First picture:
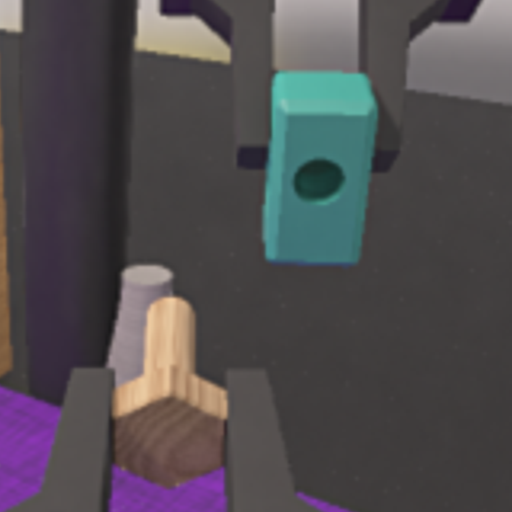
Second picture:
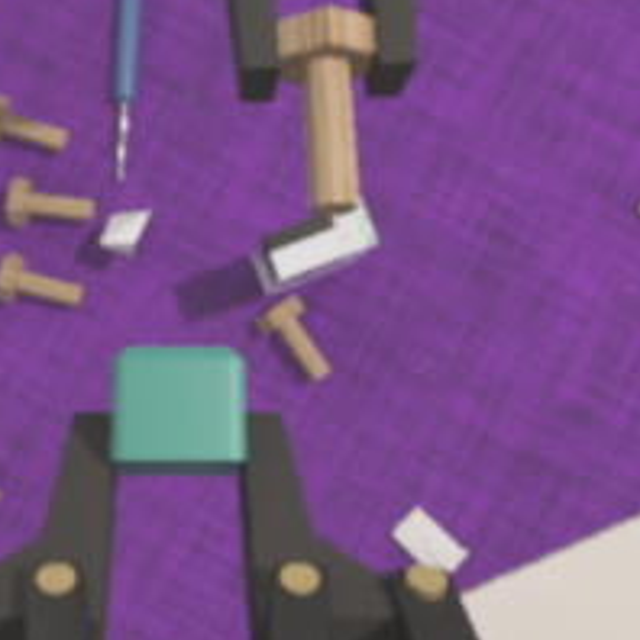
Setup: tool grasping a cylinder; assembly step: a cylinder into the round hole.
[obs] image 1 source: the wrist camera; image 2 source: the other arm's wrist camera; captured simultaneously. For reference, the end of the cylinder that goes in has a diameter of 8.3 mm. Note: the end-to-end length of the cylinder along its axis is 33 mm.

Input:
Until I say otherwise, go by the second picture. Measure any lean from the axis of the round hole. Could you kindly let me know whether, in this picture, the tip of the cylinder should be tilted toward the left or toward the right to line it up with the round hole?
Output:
The tip should be tilted toward the left.

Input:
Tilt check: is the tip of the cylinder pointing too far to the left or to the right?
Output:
right

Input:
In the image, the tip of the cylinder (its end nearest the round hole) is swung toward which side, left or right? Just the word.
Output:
right

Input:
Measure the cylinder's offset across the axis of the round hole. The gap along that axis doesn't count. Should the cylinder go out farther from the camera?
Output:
No

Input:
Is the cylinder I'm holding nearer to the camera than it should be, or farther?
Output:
It's farther than it should be.

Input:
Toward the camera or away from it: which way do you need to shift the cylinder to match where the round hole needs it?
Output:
Toward

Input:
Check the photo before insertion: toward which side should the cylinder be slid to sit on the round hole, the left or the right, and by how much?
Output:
The left, 25.4 mm

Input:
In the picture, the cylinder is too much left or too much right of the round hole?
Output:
Too much right
